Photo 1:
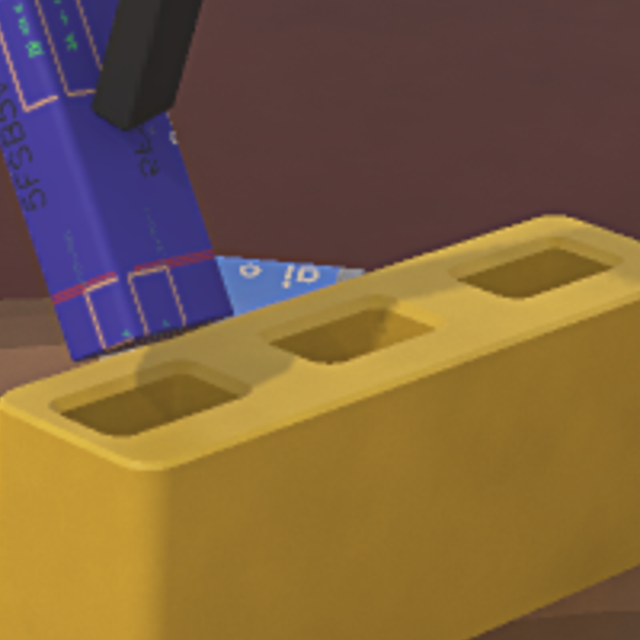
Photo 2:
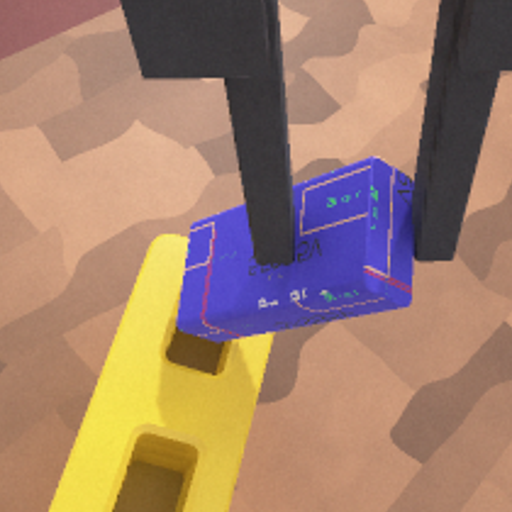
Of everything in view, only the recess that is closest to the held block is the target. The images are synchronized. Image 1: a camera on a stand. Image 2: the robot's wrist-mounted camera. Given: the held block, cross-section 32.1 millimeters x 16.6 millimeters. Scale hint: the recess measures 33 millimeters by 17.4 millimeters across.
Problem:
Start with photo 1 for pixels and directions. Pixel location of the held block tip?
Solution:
(154, 338)
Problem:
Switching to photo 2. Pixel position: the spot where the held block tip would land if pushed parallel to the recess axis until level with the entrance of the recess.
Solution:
(199, 301)
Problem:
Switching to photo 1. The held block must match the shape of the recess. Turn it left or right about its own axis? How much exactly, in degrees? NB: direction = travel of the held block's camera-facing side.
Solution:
12 degrees left
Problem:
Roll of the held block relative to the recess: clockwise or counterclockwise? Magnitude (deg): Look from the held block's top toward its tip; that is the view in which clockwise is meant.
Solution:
12 degrees counterclockwise
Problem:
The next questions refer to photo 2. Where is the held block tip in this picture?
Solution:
(206, 282)
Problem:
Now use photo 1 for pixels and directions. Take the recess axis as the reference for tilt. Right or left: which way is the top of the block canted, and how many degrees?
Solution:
Left, 20 degrees
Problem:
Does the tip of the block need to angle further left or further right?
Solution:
Further left
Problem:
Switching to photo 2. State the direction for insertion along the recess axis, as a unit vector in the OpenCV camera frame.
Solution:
[-0.28, 0.45, 0.85]
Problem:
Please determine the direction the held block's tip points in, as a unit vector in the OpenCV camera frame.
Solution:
[-0.73, 0.19, 0.66]
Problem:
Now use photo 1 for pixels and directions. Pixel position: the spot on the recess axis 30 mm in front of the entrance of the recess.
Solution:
(156, 244)
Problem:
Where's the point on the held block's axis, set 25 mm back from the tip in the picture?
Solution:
(111, 208)
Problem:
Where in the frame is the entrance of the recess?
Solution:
(151, 397)
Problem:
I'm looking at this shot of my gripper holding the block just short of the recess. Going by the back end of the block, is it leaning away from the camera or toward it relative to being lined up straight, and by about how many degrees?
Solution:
Away from the camera, 26°
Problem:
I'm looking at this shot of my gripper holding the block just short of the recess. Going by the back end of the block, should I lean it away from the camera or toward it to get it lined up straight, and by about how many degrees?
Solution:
Toward the camera, 26°
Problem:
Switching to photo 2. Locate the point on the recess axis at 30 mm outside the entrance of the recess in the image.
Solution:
(226, 271)
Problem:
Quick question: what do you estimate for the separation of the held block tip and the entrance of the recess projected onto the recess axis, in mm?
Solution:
14
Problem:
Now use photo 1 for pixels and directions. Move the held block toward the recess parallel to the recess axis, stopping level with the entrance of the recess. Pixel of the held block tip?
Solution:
(152, 408)
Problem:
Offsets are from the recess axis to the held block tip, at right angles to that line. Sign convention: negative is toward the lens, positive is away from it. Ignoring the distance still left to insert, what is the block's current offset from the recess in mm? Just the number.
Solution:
-5
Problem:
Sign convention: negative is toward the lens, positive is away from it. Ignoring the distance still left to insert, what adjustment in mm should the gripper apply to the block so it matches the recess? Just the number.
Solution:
5
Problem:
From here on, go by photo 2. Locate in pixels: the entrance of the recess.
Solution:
(209, 316)
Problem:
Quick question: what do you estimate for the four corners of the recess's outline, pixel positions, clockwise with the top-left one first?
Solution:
(196, 260), (250, 277), (222, 375), (163, 357)
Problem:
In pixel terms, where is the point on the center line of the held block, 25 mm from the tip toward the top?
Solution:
(266, 265)
